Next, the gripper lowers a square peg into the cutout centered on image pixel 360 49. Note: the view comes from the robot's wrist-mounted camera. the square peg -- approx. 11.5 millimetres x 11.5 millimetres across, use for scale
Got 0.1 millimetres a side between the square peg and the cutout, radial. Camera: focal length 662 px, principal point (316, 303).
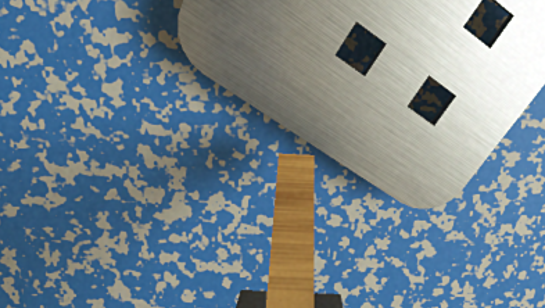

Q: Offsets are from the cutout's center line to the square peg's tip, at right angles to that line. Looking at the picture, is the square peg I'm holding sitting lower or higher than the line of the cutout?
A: lower
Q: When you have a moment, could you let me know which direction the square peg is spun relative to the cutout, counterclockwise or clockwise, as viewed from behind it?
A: Counterclockwise
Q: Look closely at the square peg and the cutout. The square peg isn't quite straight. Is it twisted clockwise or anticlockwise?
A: anticlockwise
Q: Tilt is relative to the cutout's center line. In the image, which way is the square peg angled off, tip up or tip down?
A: Tip up
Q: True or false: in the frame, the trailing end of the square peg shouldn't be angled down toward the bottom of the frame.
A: True
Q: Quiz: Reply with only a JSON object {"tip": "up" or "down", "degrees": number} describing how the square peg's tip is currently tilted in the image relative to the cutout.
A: {"tip": "up", "degrees": 13}
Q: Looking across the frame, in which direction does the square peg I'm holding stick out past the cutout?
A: To the left.
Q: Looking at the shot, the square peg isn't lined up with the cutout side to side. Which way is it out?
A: Left
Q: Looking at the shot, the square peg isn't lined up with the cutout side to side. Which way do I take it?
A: Right
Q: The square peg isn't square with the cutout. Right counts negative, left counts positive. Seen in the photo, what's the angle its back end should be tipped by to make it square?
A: -5°
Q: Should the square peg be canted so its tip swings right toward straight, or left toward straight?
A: Left
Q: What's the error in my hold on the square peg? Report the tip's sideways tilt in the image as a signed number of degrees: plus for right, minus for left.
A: 5°
